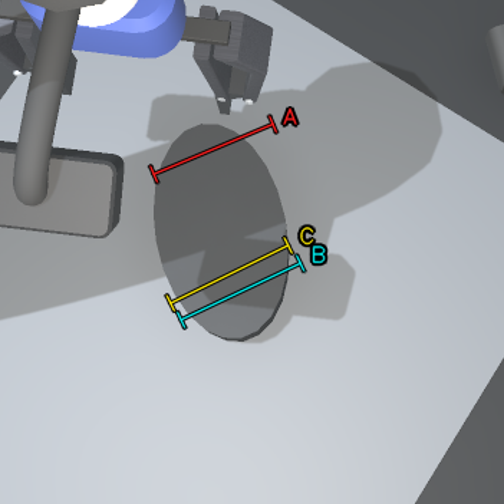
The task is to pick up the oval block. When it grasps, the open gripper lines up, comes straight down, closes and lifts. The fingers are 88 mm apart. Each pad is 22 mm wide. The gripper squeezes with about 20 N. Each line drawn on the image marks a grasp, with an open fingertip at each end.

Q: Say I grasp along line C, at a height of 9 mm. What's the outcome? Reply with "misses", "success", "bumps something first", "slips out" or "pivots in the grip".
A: bumps something first
